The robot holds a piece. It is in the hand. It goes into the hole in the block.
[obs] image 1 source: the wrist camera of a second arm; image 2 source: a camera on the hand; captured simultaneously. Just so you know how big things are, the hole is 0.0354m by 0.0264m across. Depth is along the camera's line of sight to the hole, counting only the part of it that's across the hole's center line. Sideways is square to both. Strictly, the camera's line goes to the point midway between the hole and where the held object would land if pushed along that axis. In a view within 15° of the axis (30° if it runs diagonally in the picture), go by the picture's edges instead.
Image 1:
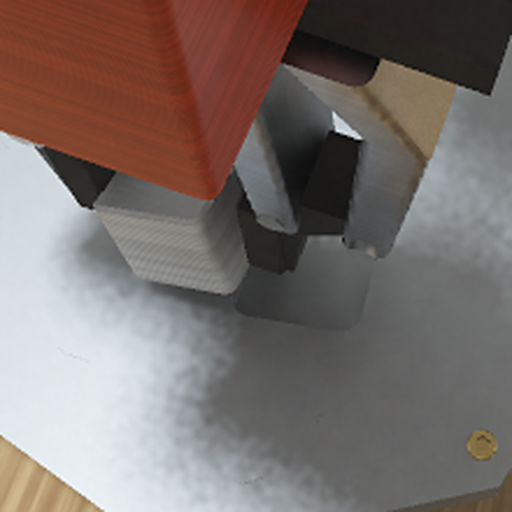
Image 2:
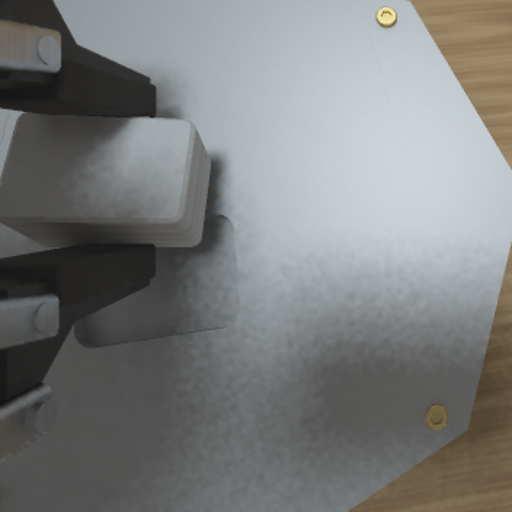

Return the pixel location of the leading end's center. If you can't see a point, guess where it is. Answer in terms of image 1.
(219, 228)
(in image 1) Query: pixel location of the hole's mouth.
(313, 245)
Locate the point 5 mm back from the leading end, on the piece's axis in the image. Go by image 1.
(211, 211)
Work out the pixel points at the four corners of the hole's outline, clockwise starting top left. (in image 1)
(274, 165), (393, 184), (357, 334), (226, 312)
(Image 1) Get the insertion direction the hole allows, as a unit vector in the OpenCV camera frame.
[-0.02, 0.49, 0.87]
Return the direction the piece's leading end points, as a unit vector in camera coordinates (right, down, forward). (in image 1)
[0.13, 0.65, 0.75]
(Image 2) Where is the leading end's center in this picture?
(131, 199)
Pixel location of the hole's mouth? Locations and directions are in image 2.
(156, 279)
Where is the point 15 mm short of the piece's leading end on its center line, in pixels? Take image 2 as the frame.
(109, 176)
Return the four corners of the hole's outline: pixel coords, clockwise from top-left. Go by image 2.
(72, 232), (232, 211), (240, 325), (74, 351)
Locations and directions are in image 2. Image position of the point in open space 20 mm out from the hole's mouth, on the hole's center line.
(110, 281)
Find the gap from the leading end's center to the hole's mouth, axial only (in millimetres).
5 mm
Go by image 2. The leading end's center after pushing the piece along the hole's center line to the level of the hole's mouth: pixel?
(142, 202)
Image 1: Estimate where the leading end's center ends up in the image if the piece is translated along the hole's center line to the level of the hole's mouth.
(224, 241)
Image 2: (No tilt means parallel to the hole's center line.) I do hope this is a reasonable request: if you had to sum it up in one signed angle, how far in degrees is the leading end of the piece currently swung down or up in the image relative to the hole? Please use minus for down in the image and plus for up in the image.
-13°
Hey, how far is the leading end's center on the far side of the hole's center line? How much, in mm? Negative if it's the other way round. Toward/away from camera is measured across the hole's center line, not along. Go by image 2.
+6
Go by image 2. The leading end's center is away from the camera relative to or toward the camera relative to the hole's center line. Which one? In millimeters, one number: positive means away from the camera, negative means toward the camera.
+6
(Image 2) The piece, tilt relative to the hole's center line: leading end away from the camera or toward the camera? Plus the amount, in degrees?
away, 8 degrees
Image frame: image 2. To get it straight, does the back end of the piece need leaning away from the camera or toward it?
Away from the camera
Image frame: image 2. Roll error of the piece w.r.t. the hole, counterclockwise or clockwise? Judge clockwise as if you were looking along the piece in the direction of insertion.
clockwise
